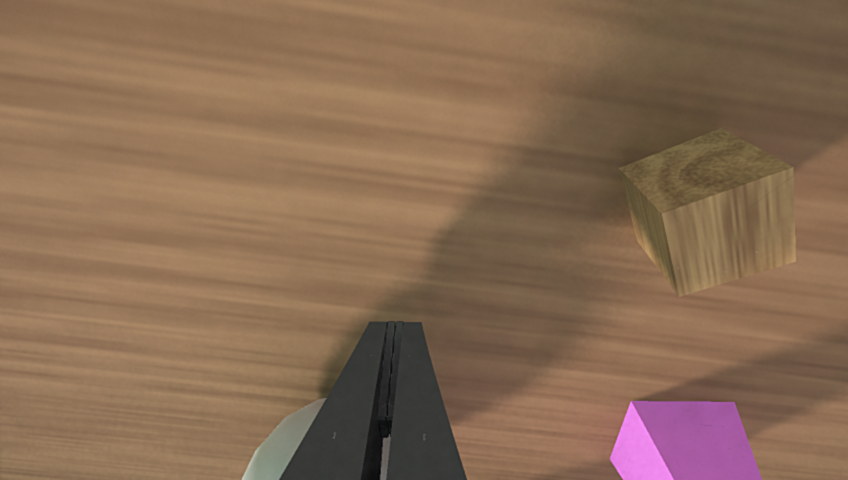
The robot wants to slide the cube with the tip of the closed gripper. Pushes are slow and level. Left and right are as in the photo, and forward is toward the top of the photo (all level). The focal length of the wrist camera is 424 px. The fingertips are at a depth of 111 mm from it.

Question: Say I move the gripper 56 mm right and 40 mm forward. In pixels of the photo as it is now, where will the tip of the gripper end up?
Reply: (656, 195)

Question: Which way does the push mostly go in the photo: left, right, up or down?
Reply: right

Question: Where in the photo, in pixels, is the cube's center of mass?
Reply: (700, 211)

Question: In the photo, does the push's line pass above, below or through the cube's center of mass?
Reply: Above it

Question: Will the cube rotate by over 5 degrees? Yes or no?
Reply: Yes
